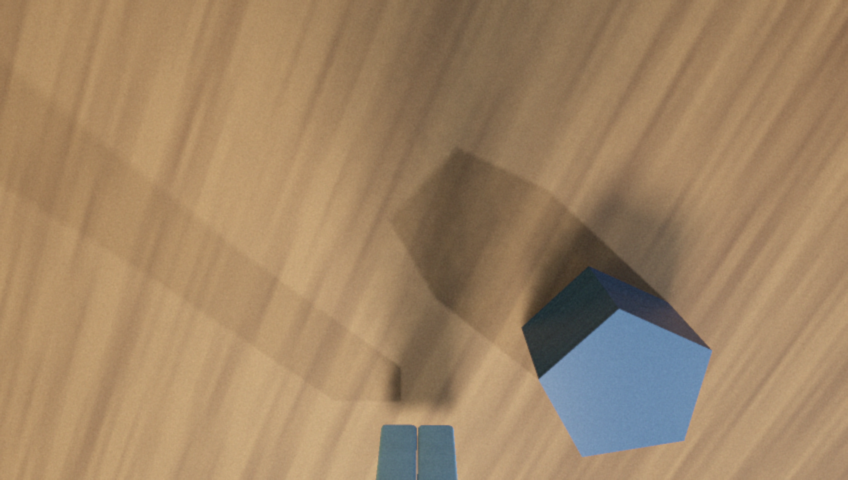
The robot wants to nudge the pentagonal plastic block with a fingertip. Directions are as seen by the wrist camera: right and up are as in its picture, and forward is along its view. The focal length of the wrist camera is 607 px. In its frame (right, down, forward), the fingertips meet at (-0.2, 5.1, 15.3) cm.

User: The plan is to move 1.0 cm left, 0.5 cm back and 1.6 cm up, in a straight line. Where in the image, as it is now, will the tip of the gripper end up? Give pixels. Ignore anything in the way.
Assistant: (374, 382)

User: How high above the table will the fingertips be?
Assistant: 0.9 cm

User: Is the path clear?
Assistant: Yes
